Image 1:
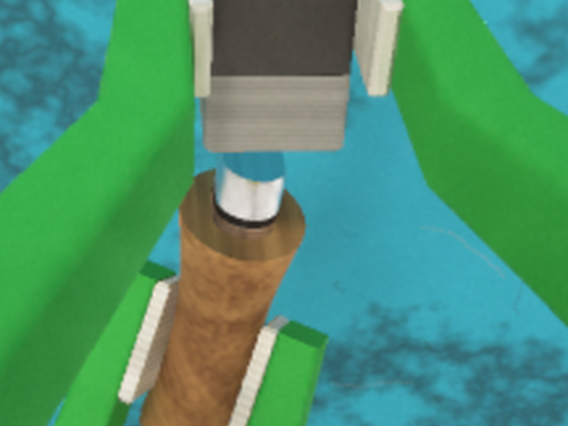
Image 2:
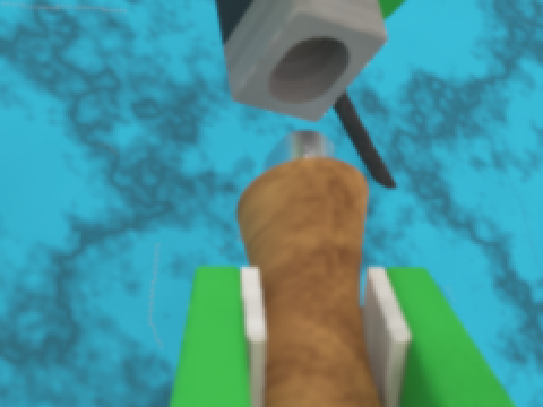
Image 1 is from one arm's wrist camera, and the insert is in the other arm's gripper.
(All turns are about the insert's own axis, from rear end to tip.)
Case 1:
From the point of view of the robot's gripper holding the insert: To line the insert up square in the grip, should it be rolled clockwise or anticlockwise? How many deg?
Anticlockwise, 26°

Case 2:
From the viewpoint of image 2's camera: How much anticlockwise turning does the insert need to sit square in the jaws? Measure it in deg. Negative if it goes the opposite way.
+26

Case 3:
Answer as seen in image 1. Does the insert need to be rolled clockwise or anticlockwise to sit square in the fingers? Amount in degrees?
Clockwise, 26°
